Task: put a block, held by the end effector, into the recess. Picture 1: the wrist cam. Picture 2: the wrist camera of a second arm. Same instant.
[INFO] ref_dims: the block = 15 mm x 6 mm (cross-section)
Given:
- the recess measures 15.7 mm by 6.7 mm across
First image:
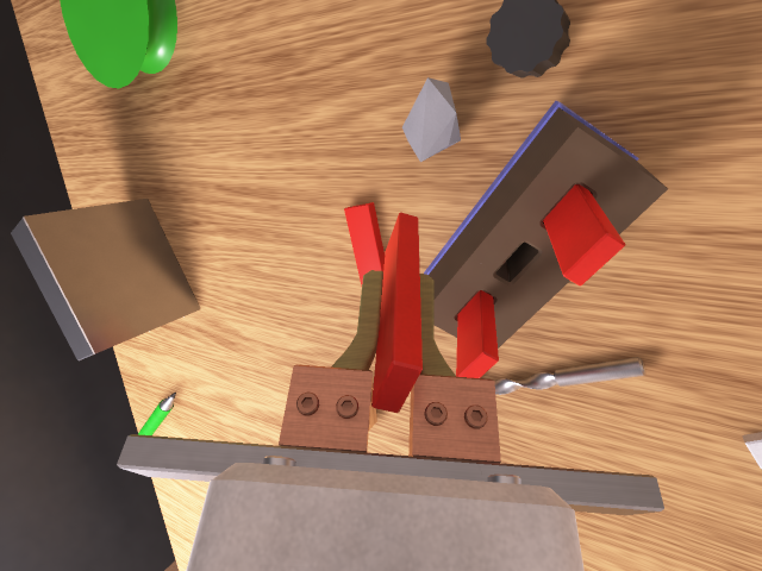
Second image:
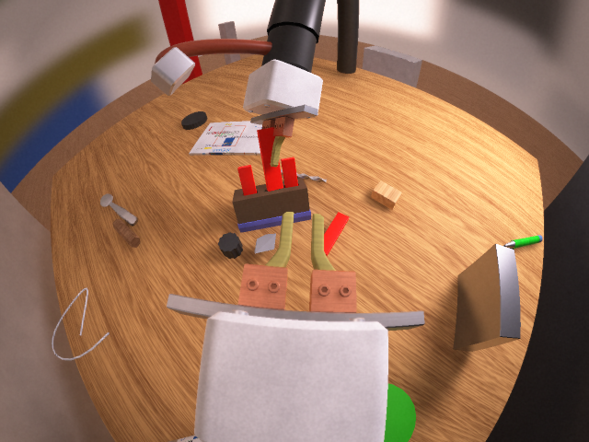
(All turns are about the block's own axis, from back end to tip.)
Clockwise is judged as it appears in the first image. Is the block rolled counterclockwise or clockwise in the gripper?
clockwise

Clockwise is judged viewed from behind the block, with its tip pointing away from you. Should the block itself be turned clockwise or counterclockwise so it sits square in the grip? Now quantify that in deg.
counterclockwise, 13.5 deg

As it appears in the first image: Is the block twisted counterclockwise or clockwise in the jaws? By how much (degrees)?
clockwise, 13.5 deg
